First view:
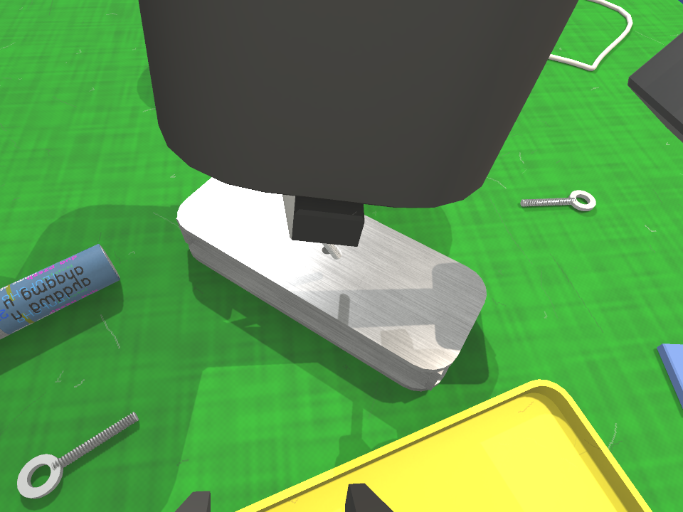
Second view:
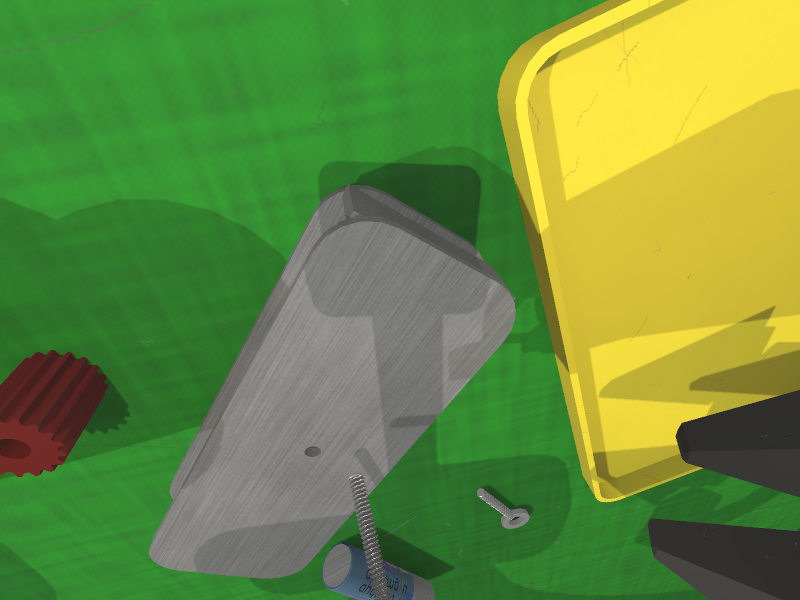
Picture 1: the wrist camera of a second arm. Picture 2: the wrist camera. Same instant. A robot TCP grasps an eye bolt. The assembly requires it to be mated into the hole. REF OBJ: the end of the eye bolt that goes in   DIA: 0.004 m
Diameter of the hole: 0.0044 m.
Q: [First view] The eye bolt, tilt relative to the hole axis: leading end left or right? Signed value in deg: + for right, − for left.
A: 20
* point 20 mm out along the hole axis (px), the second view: (311,523)

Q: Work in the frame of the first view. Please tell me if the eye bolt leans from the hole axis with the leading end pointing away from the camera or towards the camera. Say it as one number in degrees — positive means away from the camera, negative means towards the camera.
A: 9

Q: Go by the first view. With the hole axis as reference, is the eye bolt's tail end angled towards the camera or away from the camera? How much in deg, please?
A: towards, 9 degrees
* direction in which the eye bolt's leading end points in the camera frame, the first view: [0.31, 0.43, 0.85]
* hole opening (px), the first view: (327,250)
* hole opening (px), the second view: (312,451)
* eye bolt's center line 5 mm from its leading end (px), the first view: (333,249)
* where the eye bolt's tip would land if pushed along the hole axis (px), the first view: (336,272)
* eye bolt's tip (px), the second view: (355,475)
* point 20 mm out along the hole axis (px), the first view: (328,219)
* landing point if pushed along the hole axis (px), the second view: (352,436)

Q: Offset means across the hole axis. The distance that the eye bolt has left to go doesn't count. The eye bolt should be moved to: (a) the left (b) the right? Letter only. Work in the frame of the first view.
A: a

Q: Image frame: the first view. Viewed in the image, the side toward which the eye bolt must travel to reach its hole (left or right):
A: Left
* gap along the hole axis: 12 mm

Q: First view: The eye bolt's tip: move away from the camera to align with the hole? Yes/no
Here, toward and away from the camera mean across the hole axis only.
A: yes

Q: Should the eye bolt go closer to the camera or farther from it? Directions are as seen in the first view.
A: Farther
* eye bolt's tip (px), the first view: (337,255)

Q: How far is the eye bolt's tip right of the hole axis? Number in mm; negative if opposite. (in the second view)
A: 11

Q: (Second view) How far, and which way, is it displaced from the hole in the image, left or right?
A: 11 mm right
